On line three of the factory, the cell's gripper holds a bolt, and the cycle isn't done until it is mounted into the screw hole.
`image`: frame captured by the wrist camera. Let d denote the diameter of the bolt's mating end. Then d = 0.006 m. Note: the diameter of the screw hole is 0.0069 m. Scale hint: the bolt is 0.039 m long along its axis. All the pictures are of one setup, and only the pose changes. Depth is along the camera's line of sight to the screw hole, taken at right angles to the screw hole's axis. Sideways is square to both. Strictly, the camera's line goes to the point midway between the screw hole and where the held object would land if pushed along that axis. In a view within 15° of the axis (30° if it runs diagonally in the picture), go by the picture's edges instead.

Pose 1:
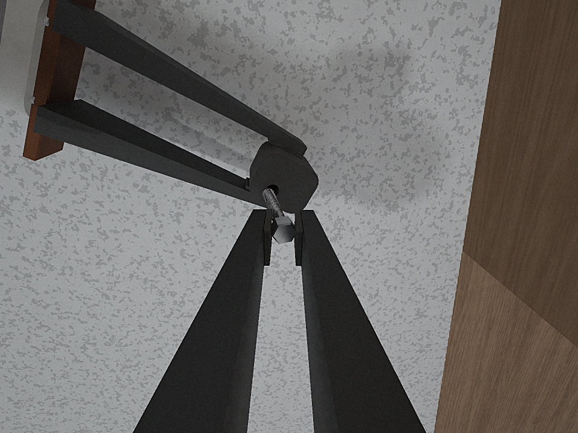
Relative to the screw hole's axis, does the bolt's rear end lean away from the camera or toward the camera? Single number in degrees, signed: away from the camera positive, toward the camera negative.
4

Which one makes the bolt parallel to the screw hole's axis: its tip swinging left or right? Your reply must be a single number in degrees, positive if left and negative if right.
-6
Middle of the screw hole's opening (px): (272, 190)
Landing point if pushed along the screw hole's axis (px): (267, 191)
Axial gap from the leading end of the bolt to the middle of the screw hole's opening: 2.8 mm

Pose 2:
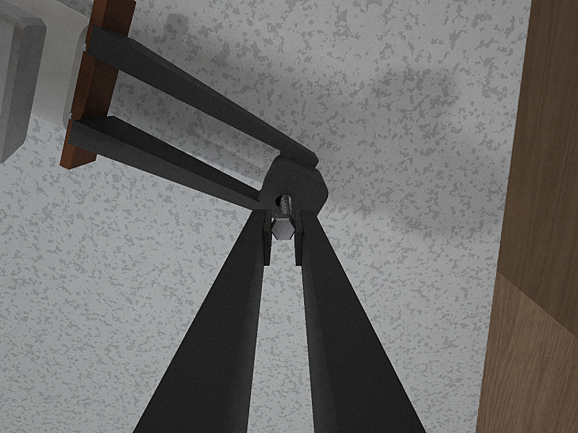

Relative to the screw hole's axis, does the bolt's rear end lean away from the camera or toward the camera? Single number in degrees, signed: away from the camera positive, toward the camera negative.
-2

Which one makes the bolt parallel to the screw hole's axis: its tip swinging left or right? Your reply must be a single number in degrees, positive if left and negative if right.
2
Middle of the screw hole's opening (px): (281, 201)
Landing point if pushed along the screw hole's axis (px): (286, 200)
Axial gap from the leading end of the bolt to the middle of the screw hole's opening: 0.3 mm

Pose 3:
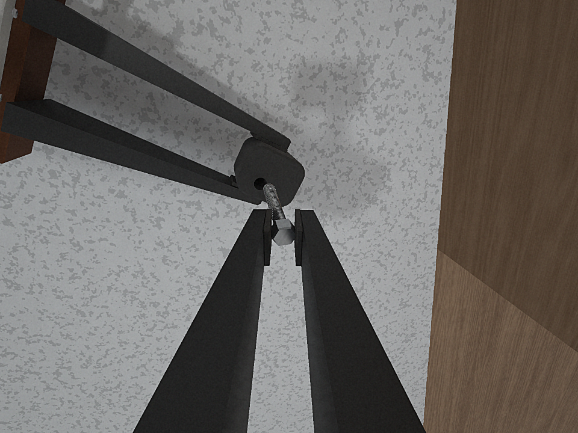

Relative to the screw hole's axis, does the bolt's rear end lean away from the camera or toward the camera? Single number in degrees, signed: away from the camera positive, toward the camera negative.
11
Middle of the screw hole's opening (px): (260, 183)
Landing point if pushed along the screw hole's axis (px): (266, 184)
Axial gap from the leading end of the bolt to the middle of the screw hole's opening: 6.3 mm

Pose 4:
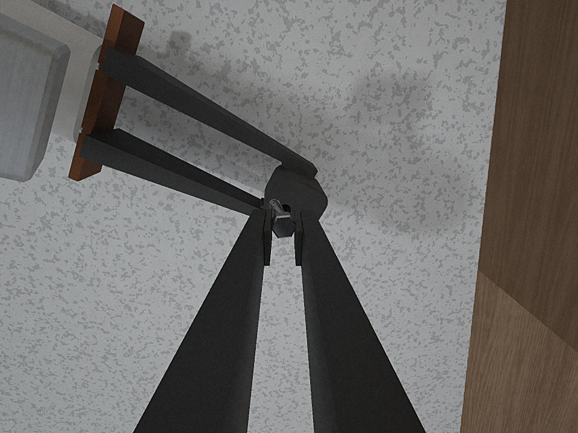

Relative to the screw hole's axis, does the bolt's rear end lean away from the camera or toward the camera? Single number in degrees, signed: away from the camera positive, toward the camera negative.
-6

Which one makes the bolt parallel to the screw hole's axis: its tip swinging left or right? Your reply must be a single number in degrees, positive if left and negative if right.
-6
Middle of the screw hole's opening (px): (284, 209)
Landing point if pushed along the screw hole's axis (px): (274, 198)
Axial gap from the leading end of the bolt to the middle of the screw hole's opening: 8.6 mm

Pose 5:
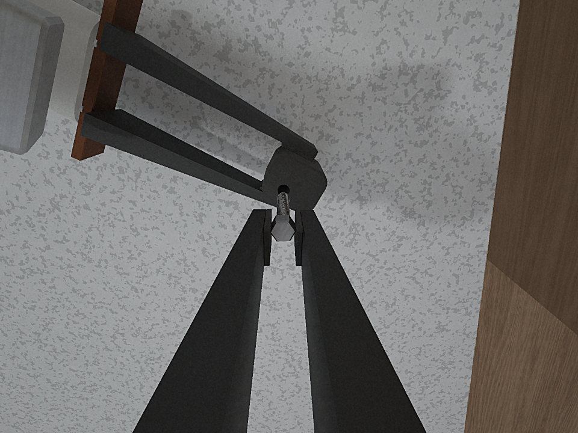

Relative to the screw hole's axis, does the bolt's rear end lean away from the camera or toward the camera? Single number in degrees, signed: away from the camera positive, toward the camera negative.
0

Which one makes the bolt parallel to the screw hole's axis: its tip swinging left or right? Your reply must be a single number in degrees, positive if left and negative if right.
0
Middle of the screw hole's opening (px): (283, 190)
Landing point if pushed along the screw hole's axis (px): (283, 190)
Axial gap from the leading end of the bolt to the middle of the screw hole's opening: 11.2 mm

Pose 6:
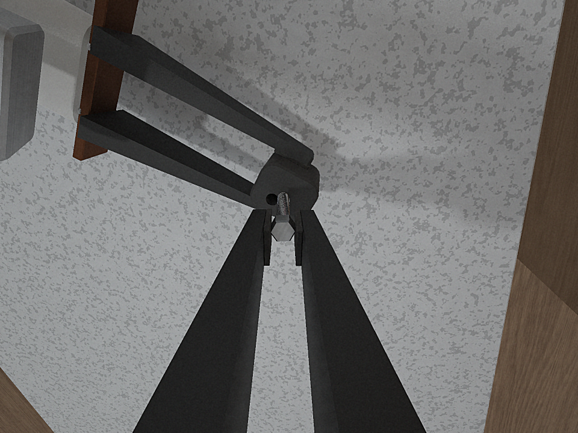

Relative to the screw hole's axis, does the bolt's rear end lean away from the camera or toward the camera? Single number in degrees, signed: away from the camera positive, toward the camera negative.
-4

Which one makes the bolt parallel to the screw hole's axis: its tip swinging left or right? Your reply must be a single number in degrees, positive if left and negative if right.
-6
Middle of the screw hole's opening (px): (272, 199)
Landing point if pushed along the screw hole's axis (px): (283, 196)
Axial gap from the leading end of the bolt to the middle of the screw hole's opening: 1.1 mm

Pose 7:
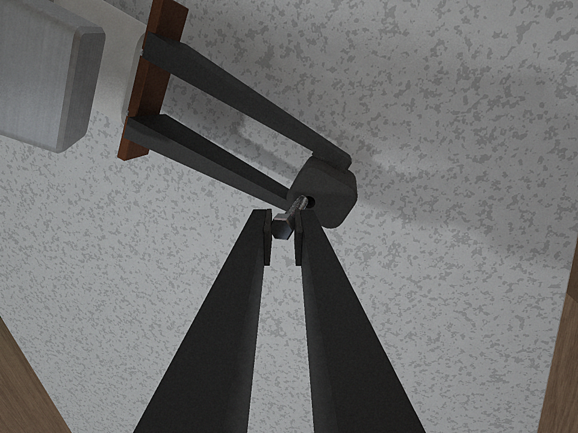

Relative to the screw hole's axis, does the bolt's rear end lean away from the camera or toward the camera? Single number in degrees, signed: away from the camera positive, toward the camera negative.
0

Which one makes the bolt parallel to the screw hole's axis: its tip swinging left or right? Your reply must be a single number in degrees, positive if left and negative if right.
5
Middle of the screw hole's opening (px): (308, 202)
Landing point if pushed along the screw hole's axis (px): (302, 200)
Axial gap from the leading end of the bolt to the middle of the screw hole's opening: 0.4 mm

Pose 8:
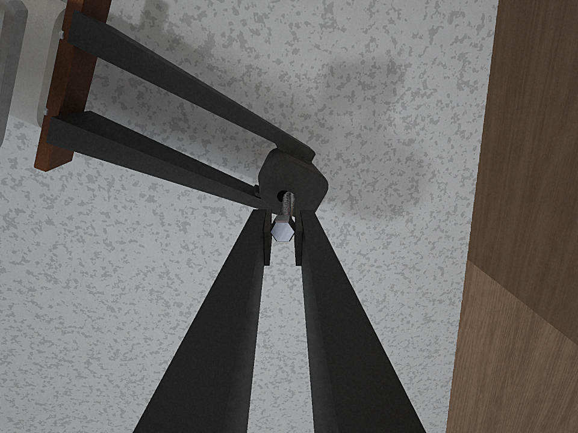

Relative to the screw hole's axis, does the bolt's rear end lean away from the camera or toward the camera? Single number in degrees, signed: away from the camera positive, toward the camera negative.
-4

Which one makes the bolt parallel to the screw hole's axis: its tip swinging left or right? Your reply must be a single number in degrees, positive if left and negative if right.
11
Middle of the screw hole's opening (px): (283, 196)
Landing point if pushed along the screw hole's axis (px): (288, 195)
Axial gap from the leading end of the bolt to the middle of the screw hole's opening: 1.9 mm
